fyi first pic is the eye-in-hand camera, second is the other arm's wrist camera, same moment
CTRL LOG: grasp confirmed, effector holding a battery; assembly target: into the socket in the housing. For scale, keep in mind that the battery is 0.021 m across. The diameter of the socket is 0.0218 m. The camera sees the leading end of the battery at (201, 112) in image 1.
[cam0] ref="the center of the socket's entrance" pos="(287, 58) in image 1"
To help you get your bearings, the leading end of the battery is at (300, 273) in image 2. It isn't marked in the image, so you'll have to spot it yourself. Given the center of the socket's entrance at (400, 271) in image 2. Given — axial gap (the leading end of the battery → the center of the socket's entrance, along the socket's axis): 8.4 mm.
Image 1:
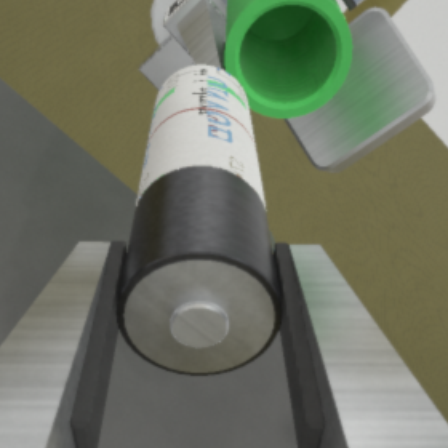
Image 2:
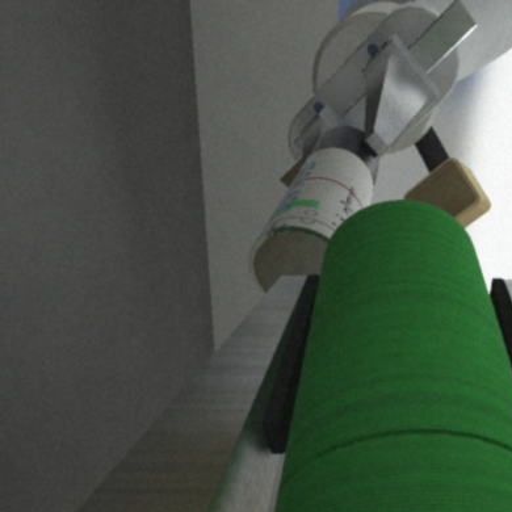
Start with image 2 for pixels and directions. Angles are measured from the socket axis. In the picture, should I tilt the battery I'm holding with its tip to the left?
No

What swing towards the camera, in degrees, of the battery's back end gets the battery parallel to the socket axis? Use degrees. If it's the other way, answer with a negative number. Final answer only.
0

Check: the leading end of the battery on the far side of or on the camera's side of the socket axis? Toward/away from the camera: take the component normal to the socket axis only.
Far side

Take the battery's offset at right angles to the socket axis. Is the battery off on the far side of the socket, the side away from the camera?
Yes
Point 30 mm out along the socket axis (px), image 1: (299, 118)
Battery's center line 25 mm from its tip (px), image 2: (322, 219)
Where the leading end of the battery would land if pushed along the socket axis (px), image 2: (293, 298)
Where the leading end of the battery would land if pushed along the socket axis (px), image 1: (203, 96)
